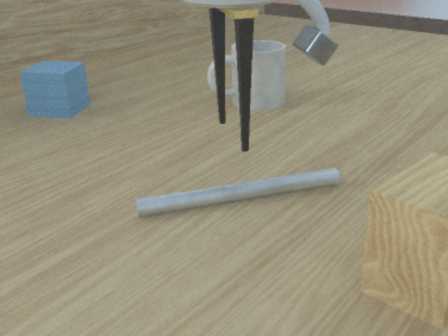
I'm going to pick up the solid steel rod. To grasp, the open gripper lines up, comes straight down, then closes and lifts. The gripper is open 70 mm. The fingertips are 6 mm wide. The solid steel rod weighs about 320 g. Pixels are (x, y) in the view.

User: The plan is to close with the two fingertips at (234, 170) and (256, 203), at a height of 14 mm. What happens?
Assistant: It slips out of the fingers as they lift.
